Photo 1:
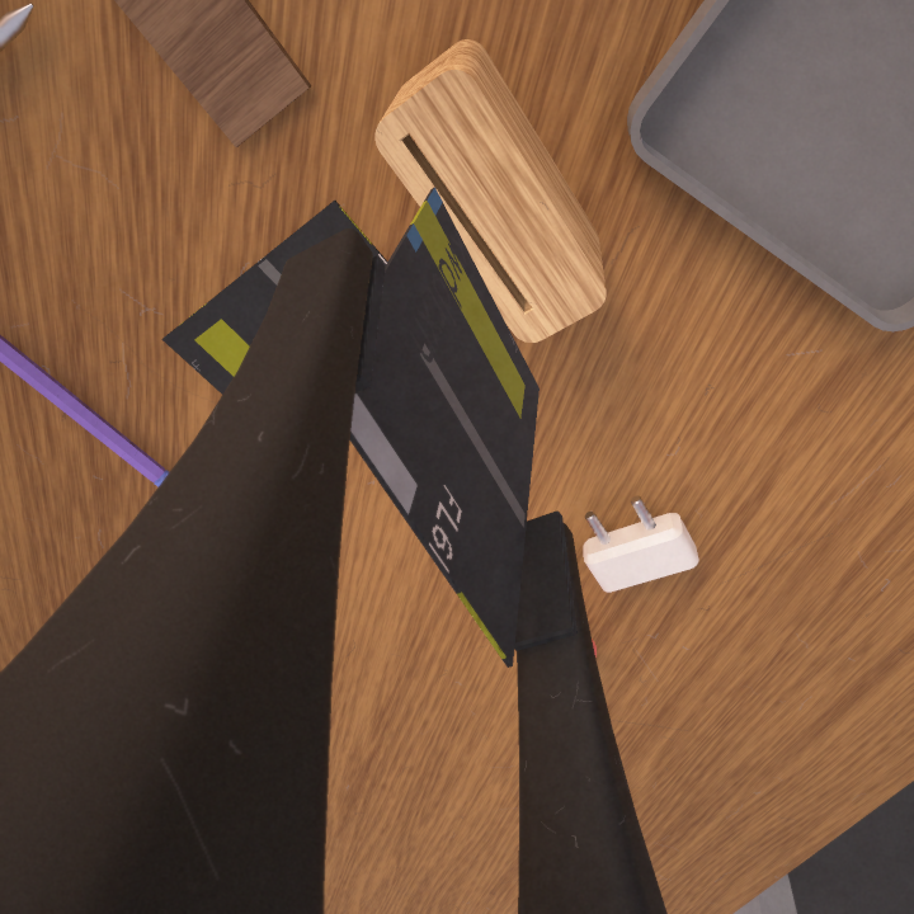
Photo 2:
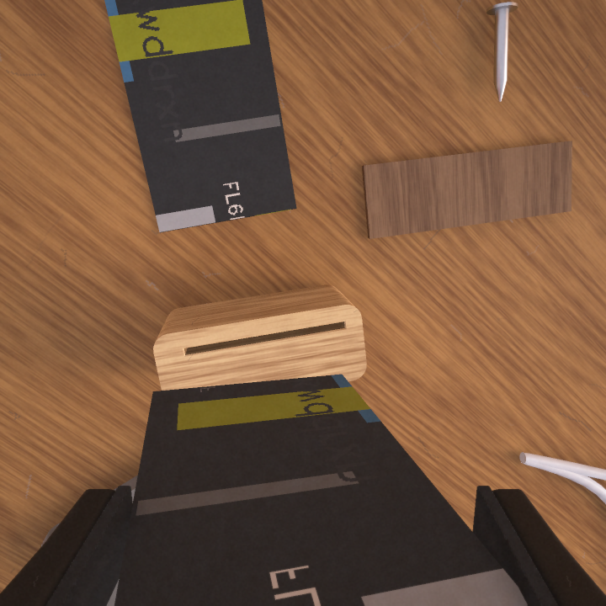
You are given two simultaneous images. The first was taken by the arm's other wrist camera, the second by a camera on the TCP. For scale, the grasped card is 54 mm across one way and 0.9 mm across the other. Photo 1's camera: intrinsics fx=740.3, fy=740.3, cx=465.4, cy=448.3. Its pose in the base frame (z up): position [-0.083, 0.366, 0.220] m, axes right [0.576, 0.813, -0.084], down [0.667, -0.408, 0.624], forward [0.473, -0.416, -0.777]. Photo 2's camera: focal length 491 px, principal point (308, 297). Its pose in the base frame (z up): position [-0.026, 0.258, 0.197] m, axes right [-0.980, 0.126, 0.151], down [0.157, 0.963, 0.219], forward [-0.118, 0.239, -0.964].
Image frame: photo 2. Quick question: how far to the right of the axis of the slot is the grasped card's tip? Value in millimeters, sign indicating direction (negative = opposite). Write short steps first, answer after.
Tip at (251, 383), slot at (266, 338)
Gap along the axis ≈ 28.9 mm
Pushed straight in, it lands at (248, 350)
Its miss has a component of 19.6 px left
Scale that way ≈ 2.93 px/mm
Offset = 19.6 / 2.93 = 6.7 mm
=> -6.7
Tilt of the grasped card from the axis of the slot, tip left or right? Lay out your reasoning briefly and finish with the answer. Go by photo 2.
Tip at (251, 383)
50 mm back along its center line: (283, 482)
If it were straight, that would be at (261, 486)
The difference has a component of 21.9 px right
At about 5.34 px/mm, that's 21.9 / 5.34 = 4.1 mm
Its tail end leans asin(4.1 / 50) = 5° that way, so its tip points left
=> left
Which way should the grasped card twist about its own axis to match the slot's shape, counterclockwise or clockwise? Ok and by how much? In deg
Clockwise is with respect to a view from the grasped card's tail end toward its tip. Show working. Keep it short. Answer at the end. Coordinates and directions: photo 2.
Across its tip, its midline runs from (158, 392) to (337, 375)
Matched to the slot, that would run from (160, 403) to (336, 365)
So it's rolled about 7° clockwise
=> counterclockwise, 7°
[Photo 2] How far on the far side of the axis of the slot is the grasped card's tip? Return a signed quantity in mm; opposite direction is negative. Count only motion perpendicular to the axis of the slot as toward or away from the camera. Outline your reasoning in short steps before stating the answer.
Photo 2: tip at (251, 383), slot at (266, 338)
Photo 1: tip at (489, 295), slot at (470, 230)
Let g be the gap along the axis, d the offset away from photo 2's camera, and s the offset to the right in photo 2
s ≈ -6.7 mm
In photo 2 it looks 11.6 mm out along the axis: 0.31 g + 0.95 d + 0.06 s = 11.6
In photo 1 it looks 13.2 mm out along the axis: 0.39 g - 0.66 d - 0.64 s = 13.2
Solving: g = 28.5 mm, d = 3.3 mm
=> 3.3
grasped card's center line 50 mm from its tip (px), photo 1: (460, 407)
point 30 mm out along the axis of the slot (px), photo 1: (460, 282)
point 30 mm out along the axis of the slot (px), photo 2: (273, 370)
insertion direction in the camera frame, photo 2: [-0.15, -0.22, 0.96]
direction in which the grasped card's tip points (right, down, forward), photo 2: [-0.23, -0.21, 0.95]
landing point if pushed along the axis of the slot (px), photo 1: (495, 244)
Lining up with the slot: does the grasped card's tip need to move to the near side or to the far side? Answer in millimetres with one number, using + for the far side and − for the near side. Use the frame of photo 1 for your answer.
-2.6
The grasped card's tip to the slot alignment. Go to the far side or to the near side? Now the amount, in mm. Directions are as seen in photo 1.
near side, 2.6 mm
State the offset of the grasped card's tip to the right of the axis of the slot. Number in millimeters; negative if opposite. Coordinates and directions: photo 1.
7.0
